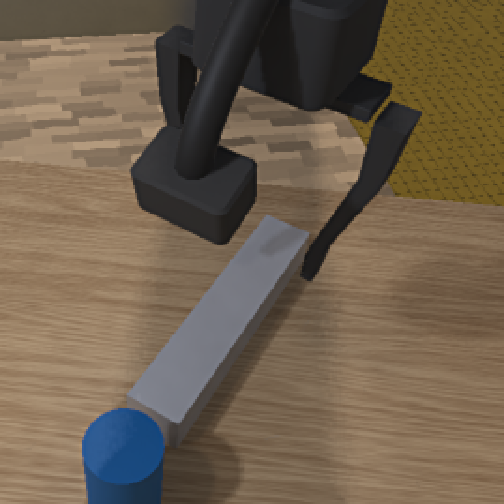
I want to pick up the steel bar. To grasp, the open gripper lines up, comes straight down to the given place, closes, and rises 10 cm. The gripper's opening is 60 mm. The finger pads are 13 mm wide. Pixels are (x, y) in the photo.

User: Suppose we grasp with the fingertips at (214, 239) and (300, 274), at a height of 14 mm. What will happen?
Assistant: It swings in the fingers, since they grip too far from its center of mass.
